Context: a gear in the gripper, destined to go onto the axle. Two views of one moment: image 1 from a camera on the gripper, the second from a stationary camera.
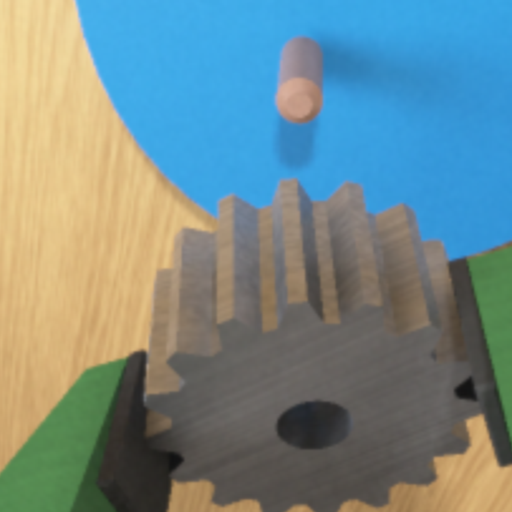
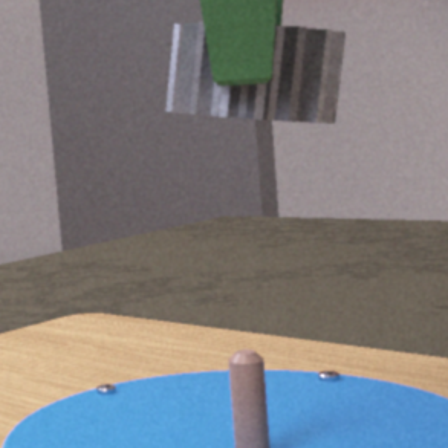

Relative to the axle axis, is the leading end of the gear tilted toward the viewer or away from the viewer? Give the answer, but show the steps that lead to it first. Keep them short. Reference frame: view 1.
Leading end at (304, 303)
20 mm back along its center line: (313, 413)
If it were straight, that would be at (301, 395)
The difference has a component of 19.1 px away from the viewer
At about 6.23 px/mm, that's 19.1 / 6.23 = 3.1 mm
Its rear end leans asin(3.1 / 20) = 9° that way, so its leading end points toward the viewer
Answer: toward

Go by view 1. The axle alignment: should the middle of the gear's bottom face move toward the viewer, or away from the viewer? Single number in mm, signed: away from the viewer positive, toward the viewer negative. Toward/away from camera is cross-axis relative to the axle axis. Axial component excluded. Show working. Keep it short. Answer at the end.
View 1: leading end at (304, 303), axle at (299, 105)
View 2: leading end at (248, 117), axle at (245, 351)
Let g be the gap along the axis, d the offset away from view 1's camera, and s the offset to the right in view 1
s ≈ 2.2 mm
In view 1 it looks 26.2 mm out along the axis: 0.36 g + 0.93 d - 0.02 s = 26.2
In view 2 it looks 58.8 mm out along the axis: 0.97 g - 0.11 d + 0.22 s = 58.8
Solving: g = 60.7 mm, d = 4.7 mm
Answer: -4.7

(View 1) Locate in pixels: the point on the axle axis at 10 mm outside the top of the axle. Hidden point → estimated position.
(298, 125)

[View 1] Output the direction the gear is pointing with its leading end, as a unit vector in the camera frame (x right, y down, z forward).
[-0.06, -0.75, 0.66]

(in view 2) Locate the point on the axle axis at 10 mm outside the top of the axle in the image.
(242, 314)

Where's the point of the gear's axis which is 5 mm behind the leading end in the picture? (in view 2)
(251, 97)

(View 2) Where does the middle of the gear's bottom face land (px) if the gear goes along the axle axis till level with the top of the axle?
(266, 351)

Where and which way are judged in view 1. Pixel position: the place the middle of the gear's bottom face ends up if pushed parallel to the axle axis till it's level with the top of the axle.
(309, 129)
